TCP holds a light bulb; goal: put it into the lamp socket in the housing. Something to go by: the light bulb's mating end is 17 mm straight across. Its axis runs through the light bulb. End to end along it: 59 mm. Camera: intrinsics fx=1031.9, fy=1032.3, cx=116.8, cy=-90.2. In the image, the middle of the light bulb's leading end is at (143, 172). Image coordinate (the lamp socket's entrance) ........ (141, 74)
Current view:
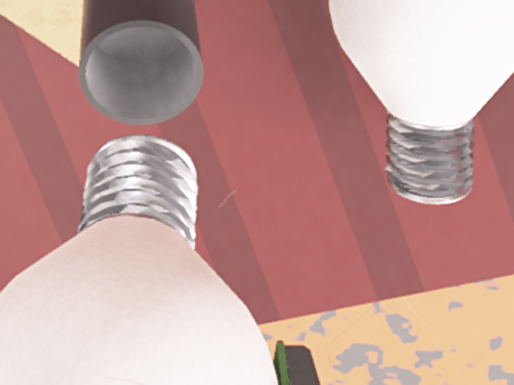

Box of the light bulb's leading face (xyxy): [93, 134, 193, 209]
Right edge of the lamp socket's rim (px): (196, 72)
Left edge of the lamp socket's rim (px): (86, 75)
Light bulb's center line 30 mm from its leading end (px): (124, 341)
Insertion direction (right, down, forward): [0.00, -0.43, 0.90]
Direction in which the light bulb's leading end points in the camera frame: [0.10, -0.50, 0.86]
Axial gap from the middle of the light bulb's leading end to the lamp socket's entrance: 0.0179 m
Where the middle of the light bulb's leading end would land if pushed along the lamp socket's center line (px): (140, 103)
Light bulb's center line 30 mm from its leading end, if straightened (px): (148, 328)
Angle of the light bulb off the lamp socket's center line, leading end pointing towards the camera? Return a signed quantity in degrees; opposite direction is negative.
+4
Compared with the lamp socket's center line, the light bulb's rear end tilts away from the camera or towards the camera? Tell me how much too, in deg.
Away, 4 deg
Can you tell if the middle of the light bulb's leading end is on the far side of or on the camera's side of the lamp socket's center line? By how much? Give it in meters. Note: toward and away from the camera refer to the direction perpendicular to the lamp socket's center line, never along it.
Far side, 0.0058 m
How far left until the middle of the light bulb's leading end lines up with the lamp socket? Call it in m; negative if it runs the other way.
-0.0002
